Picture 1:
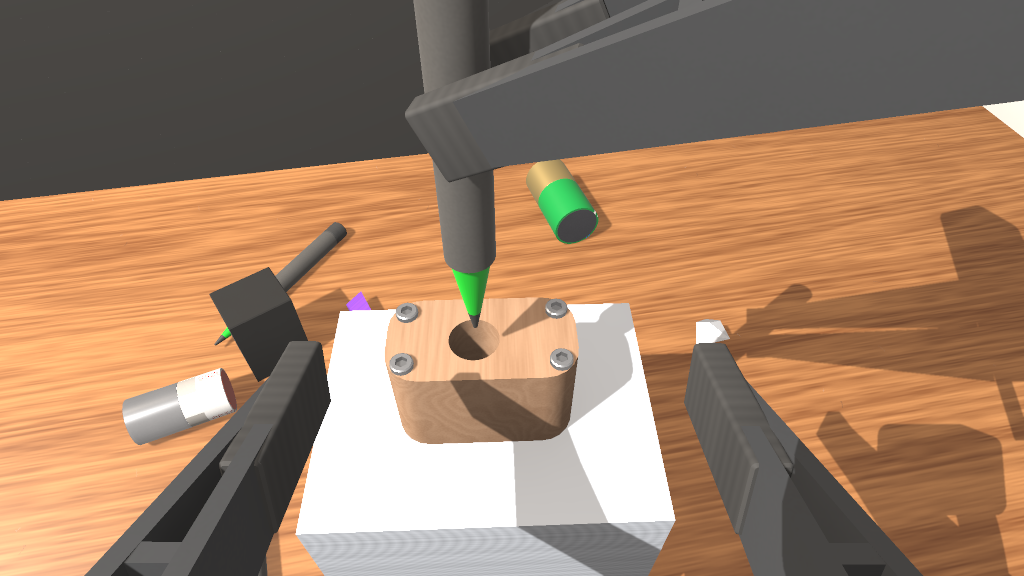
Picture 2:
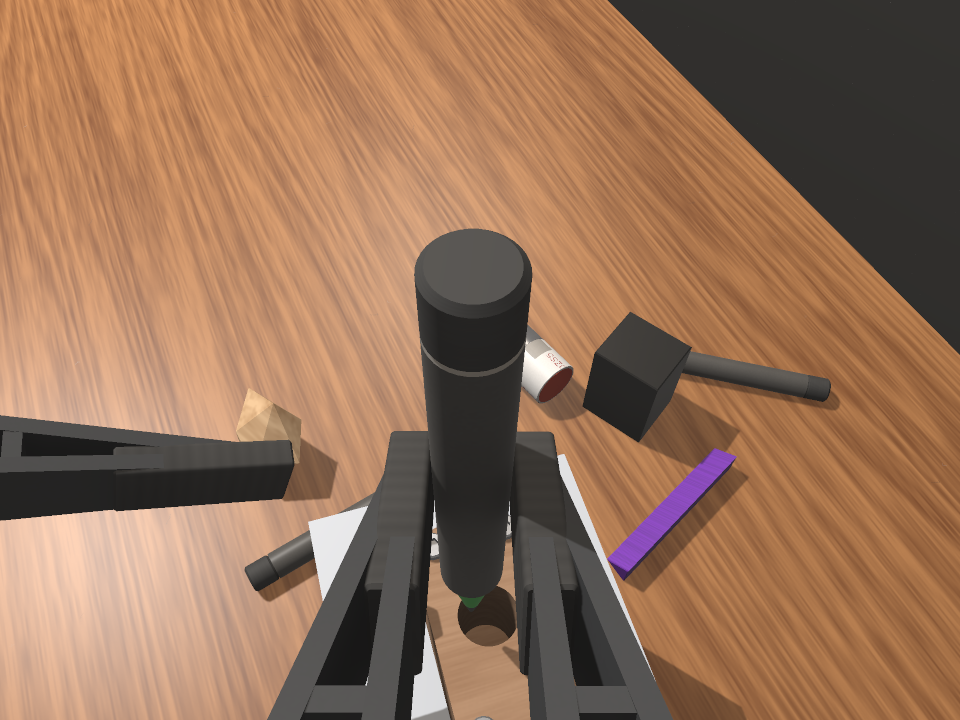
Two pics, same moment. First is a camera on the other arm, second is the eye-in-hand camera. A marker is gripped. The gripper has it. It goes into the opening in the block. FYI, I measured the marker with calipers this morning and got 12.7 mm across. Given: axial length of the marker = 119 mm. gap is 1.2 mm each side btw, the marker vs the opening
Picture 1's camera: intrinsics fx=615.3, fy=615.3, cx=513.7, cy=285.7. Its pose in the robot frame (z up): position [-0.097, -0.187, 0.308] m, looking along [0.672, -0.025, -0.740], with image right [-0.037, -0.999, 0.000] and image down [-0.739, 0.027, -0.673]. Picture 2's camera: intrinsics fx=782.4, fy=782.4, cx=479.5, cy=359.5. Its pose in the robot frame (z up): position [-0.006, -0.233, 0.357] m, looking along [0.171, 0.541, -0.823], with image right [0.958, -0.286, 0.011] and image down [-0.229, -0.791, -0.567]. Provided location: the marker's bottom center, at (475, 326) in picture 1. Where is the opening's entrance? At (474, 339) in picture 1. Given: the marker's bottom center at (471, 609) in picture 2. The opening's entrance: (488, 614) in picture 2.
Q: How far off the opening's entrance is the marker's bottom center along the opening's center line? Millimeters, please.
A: 12.0 mm
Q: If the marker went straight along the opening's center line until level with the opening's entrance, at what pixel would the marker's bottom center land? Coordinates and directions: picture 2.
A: (471, 624)
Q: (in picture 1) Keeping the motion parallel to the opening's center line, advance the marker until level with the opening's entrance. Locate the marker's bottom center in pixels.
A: (477, 352)
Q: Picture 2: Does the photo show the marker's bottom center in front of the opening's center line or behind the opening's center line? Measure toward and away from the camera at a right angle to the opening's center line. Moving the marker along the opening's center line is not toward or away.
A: in front
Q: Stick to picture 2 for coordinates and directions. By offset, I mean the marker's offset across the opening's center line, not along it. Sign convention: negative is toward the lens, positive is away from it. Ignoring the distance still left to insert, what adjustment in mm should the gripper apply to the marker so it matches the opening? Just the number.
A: 2.4
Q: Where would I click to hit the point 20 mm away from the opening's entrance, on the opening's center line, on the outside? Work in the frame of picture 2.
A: (490, 588)
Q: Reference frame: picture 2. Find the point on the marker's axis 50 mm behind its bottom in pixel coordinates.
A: (471, 523)
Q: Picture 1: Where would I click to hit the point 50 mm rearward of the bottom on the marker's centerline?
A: (464, 182)
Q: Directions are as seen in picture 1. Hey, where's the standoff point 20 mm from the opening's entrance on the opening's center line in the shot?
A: (470, 294)
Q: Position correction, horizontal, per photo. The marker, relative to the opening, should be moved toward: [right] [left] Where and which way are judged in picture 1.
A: Left
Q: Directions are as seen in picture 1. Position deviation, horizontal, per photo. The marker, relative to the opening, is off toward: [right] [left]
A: Right
